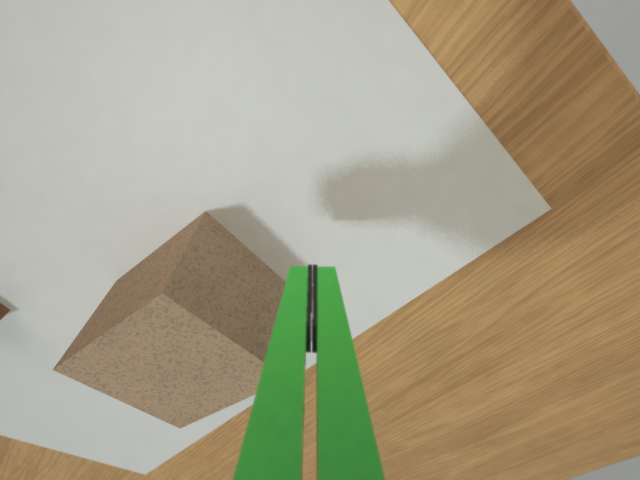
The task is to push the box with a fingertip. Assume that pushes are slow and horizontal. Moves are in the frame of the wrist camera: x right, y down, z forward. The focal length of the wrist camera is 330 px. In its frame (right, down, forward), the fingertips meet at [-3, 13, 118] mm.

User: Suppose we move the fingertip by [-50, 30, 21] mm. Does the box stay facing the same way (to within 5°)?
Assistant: Yes.

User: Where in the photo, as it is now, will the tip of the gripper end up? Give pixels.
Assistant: [195, 343]

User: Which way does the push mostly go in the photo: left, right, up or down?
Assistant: left

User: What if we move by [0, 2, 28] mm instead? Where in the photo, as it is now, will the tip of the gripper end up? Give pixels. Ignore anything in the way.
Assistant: [314, 274]

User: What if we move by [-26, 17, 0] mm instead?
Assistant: [238, 326]

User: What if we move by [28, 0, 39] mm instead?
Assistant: [373, 268]

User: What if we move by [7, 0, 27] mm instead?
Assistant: [329, 270]

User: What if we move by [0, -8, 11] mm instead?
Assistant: [313, 253]

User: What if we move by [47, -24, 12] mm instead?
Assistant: [431, 213]
